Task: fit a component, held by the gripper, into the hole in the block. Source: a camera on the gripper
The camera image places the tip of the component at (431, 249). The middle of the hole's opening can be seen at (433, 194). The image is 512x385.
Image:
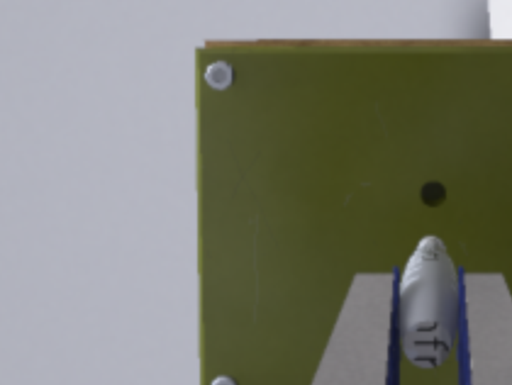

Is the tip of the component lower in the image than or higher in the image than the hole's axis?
Lower
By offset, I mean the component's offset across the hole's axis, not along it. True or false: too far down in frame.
True
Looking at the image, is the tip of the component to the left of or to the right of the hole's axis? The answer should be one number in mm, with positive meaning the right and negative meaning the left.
0
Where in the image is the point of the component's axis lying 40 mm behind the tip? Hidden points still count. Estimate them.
(427, 342)
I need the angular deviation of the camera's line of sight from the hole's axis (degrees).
10°
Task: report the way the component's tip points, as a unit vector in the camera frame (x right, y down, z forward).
[0.02, -0.07, 1.00]
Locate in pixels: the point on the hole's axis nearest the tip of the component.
(433, 218)
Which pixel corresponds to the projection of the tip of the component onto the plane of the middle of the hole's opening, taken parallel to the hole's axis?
(431, 220)
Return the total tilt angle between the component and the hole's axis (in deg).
2°
